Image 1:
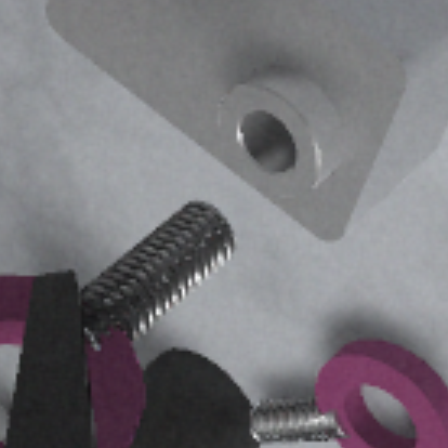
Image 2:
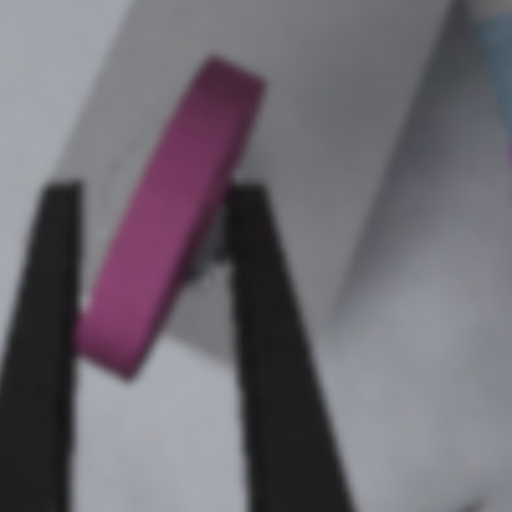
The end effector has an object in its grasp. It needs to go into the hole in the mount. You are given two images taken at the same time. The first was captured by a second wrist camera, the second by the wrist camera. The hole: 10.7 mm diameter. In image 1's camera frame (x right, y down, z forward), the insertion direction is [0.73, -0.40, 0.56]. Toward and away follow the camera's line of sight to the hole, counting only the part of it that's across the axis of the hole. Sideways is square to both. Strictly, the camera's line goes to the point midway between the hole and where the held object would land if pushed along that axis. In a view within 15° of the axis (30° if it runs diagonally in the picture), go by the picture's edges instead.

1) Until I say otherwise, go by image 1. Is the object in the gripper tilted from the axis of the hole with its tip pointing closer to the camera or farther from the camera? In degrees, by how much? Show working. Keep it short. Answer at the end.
If it were straight, the object would be seen about 54° from end-on
It's seen about 56° from end-on
Its back end leans 56 - 54 = 2° farther from the camera, so its tip points closer to the camera
So: 2° closer
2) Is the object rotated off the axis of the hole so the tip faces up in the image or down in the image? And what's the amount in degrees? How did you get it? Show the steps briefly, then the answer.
Tip at [210, 228]
30 mm back along its center line: [59, 354]
If it were straight, that would be at [57, 347]
The difference has a component of 7.3 px down in the image
At about 7.87 px/mm, that's 7.3 / 7.87 = 0.9 mm
Its back end leans asin(0.9 / 30) = 2° that way, so its tip points up in the image
So: 2° up
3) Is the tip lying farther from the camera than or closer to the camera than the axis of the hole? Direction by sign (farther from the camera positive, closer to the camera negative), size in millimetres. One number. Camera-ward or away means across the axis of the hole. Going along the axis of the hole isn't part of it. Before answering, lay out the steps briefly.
Tip at [210, 228], hole at [266, 142]
Gap along the axis ≈ 22.3 mm
Pushed straight in, it lands at [306, 151]
Its miss has a component of 26.1 px closer to the camera
Scale that way ≈ 4.35 px/mm
Offset = 26.1 / 4.35 = 6.0 mm
So: -6.0
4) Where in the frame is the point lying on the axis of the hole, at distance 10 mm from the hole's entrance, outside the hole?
[225, 175]
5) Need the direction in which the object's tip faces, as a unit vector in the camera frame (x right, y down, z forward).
[0.72, -0.43, 0.55]
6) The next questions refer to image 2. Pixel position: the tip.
[184, 252]
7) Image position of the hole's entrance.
[175, 208]
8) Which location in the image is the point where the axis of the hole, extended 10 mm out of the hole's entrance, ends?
[176, 199]
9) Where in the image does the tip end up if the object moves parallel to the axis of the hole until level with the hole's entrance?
[181, 268]
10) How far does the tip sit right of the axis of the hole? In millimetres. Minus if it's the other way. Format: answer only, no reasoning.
0.6
